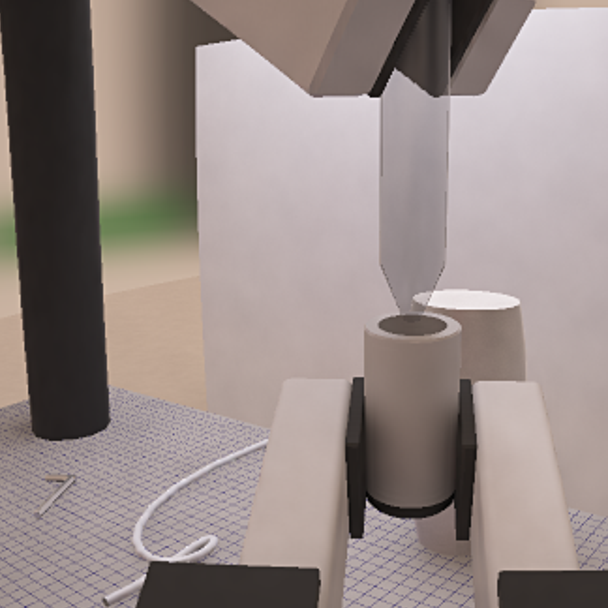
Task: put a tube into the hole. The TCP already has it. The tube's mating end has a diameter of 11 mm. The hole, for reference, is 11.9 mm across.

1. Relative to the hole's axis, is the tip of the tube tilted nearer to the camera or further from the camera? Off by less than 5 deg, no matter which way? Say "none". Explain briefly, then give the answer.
If it were straight, the tube would be seen about 73° from end-on
It's seen about 73° from end-on
Its back end leans 73 - 73 = 0°
So: none
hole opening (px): [412, 324]
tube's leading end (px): [411, 320]
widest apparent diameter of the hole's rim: 69 px
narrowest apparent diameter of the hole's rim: 21 px
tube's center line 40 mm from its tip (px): [415, 81]
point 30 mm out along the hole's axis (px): [414, 148]
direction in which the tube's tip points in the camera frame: [-0.01, 0.91, 0.42]
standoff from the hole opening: 0.9 mm
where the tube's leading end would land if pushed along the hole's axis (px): [411, 325]
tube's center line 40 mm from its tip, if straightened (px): [413, 81]
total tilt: 1 deg
